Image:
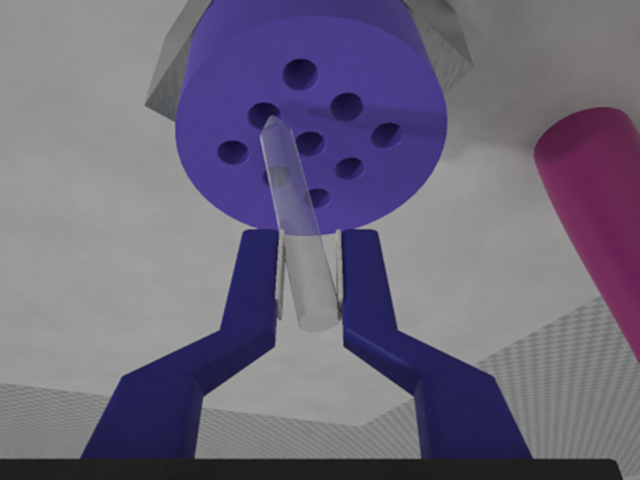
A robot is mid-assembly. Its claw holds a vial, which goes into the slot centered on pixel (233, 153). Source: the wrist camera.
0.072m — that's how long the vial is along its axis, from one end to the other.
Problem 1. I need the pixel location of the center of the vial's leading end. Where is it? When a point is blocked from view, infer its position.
(272, 118)

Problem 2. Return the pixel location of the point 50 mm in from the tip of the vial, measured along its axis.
(301, 241)

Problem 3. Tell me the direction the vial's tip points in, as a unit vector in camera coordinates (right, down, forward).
[-0.20, -0.75, 0.62]

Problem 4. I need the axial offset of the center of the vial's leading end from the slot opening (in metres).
0.0068 m

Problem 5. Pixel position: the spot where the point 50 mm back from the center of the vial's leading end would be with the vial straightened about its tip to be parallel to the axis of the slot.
(273, 244)

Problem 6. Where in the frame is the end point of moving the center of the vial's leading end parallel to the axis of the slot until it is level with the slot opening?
(272, 105)

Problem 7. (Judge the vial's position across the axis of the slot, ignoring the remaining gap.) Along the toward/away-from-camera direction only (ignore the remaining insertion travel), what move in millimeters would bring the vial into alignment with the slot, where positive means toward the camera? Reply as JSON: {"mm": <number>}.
{"mm": -20.4}

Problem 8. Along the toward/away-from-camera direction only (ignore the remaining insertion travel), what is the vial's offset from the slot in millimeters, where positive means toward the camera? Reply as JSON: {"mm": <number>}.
{"mm": 20.4}

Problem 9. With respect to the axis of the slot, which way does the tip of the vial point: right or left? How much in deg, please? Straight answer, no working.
Left, 8.0°
